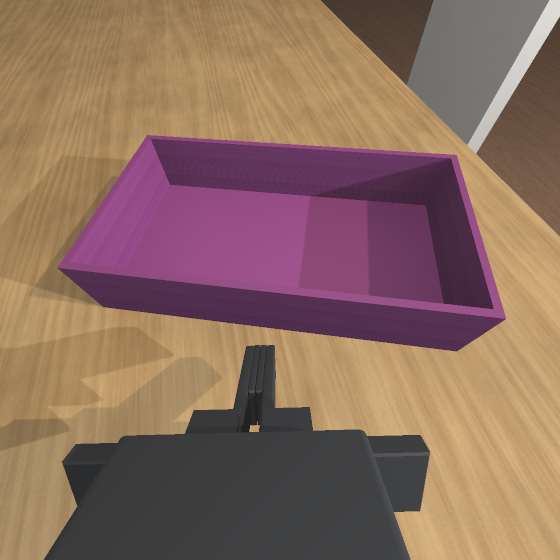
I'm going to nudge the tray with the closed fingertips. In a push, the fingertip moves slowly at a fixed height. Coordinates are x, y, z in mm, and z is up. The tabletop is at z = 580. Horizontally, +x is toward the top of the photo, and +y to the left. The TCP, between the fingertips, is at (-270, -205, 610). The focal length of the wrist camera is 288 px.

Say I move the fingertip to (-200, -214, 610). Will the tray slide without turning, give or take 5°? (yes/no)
yes
